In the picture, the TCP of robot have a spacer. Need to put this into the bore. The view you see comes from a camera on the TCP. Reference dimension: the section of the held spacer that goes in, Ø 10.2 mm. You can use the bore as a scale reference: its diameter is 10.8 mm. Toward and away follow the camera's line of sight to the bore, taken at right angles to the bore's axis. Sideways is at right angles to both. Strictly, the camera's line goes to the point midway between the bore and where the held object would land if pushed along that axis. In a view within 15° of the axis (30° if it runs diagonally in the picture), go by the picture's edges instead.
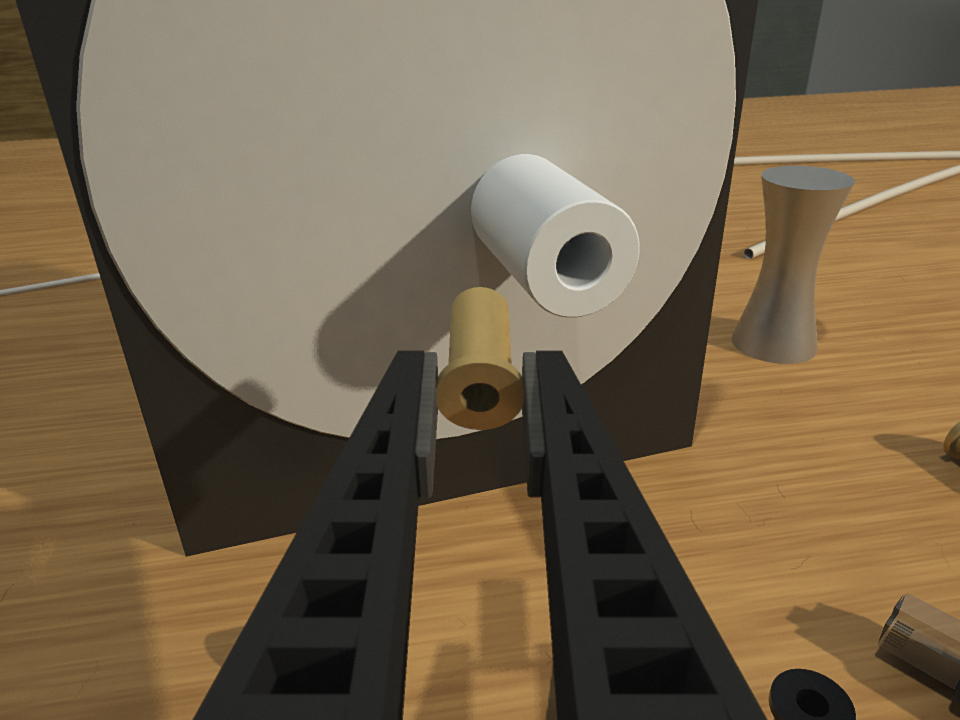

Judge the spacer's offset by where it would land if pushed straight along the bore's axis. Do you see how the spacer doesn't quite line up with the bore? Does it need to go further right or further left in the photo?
It needs to go further right.

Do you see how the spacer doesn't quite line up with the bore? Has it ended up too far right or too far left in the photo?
It's ended up too far left.

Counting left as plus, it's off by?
20 mm

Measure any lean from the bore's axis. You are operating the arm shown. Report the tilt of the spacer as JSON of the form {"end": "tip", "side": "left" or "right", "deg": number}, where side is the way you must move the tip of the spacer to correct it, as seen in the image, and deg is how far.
{"end": "tip", "side": "left", "deg": 19}
